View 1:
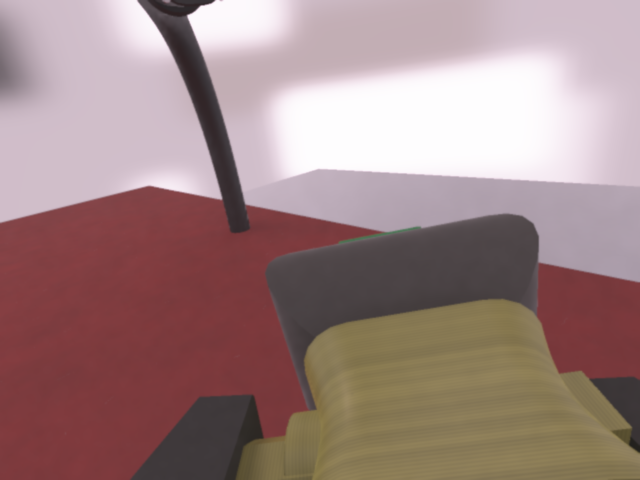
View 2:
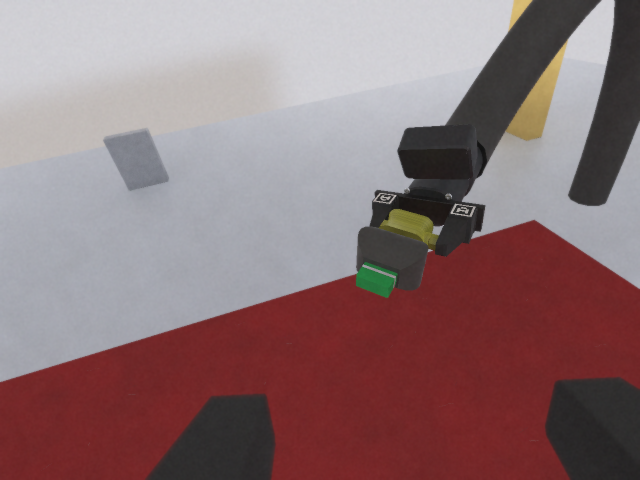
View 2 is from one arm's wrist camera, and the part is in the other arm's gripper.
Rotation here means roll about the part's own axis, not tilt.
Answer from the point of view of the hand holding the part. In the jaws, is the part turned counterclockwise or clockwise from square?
Counterclockwise
